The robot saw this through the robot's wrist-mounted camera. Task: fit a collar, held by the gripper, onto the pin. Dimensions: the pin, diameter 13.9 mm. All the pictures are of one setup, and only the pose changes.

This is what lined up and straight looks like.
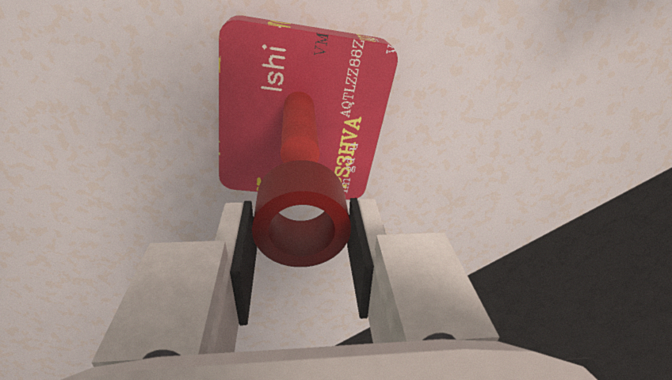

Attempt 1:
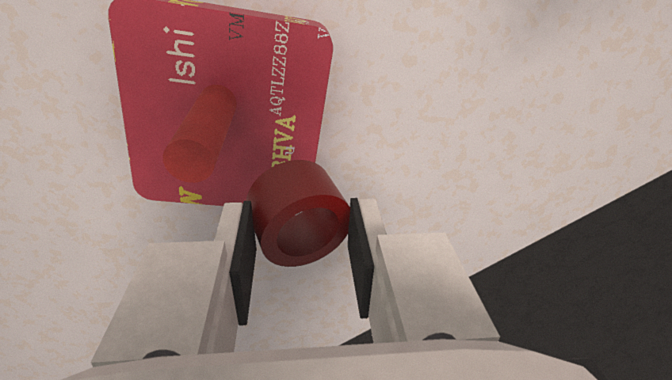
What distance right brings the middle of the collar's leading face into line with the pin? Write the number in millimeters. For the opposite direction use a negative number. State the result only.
-29

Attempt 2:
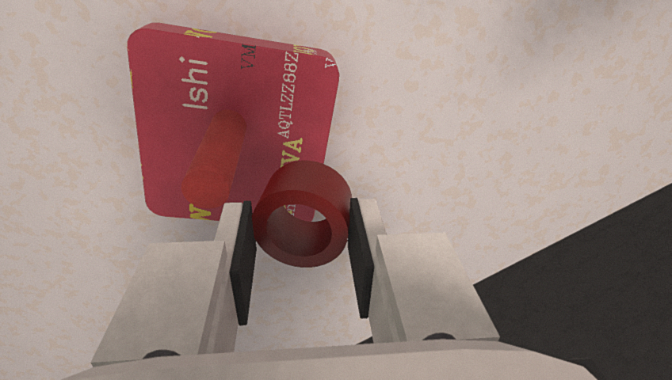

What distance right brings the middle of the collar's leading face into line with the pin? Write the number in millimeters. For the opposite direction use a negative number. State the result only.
-30

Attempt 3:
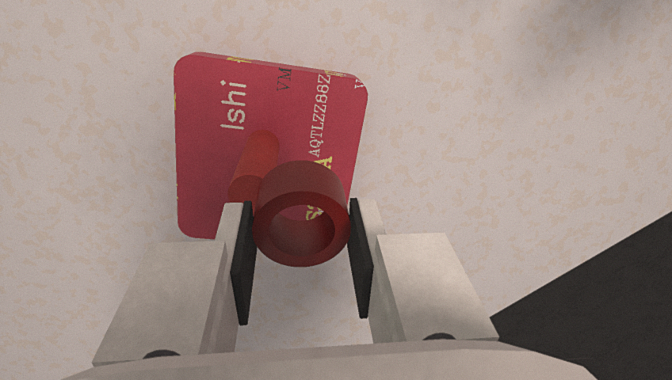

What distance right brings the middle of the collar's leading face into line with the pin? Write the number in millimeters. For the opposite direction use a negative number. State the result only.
-15

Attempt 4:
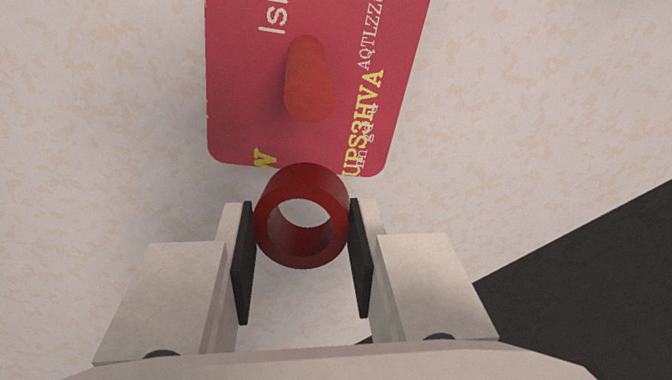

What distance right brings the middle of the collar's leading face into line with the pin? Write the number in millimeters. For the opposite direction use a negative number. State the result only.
3
